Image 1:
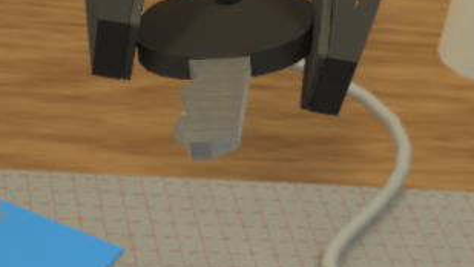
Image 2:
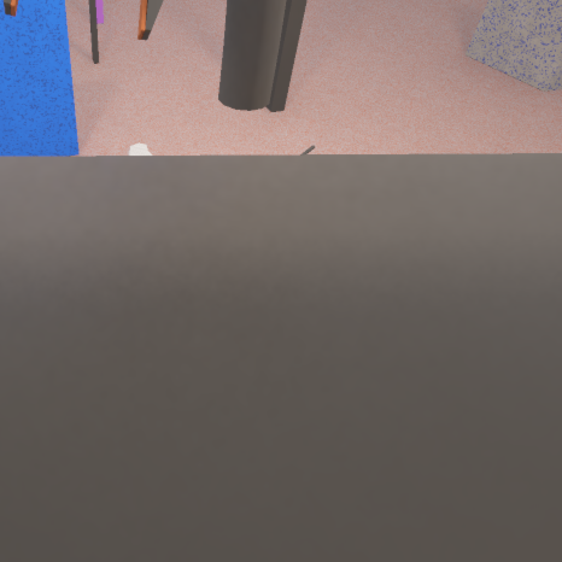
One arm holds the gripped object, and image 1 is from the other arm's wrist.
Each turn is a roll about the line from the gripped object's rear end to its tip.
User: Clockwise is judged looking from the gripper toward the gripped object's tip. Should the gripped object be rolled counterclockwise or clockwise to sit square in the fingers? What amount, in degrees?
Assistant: counterclockwise, 15 degrees
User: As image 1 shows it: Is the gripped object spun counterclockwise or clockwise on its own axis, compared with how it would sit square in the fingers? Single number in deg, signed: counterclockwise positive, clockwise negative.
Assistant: 15
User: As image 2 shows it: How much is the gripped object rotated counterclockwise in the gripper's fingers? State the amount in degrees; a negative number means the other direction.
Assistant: -15
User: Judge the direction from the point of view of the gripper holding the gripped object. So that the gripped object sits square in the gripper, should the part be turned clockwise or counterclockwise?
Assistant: counterclockwise
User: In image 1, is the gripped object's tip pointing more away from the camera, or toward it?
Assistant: toward
